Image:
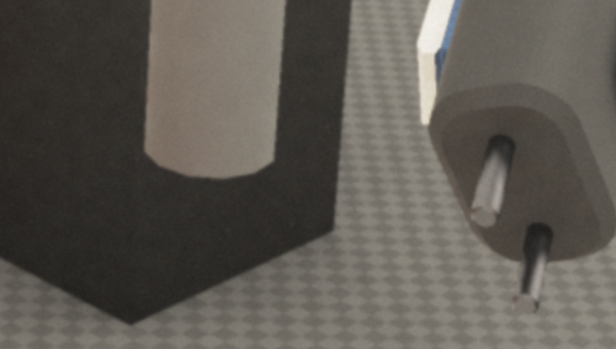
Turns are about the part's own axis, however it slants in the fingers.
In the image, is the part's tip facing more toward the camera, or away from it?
Toward
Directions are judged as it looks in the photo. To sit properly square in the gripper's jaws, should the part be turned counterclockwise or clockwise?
Clockwise
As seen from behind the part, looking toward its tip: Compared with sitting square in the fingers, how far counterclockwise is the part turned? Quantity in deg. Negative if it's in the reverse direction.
-17.3
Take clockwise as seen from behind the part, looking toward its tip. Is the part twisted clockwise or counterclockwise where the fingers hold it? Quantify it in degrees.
17.3 degrees clockwise
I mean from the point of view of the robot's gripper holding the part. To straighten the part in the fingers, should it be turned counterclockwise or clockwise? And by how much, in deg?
17.3 degrees counterclockwise
